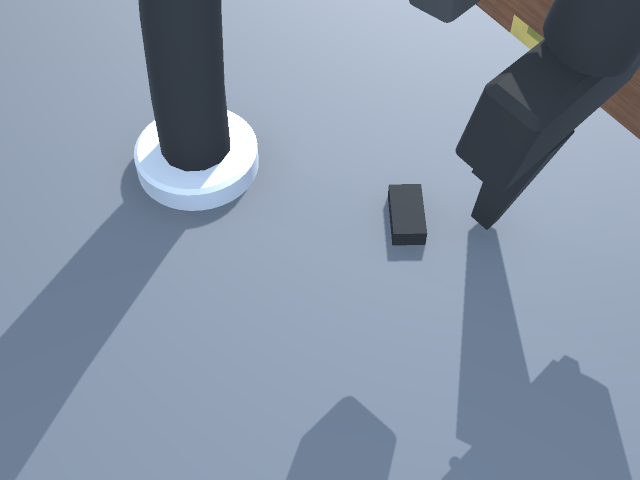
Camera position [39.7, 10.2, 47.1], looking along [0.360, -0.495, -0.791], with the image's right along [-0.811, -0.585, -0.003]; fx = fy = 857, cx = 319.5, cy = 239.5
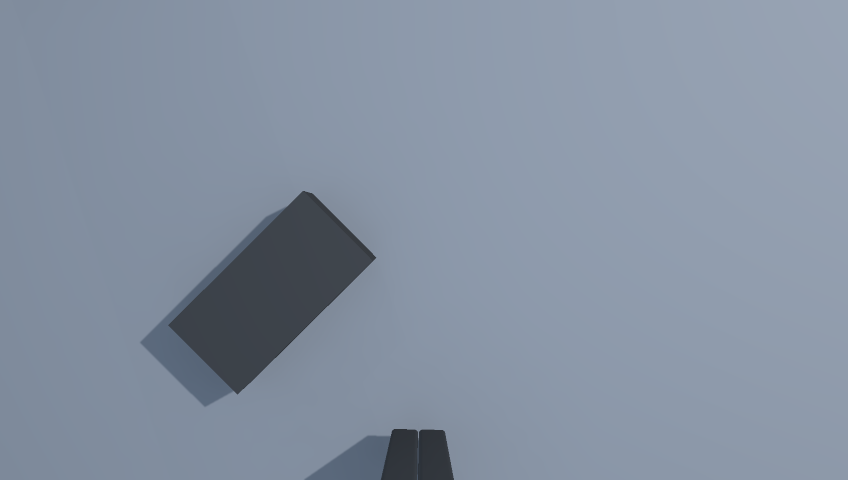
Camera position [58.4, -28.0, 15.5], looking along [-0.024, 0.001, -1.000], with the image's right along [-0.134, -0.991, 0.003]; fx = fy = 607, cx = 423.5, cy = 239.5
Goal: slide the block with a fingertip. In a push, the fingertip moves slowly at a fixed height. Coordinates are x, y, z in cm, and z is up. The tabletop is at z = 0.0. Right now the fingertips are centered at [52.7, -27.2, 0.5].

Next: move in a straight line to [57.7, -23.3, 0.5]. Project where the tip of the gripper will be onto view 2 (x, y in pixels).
[237, 277]

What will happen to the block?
It slides, and turns clockwise by about 45° (seen from above).
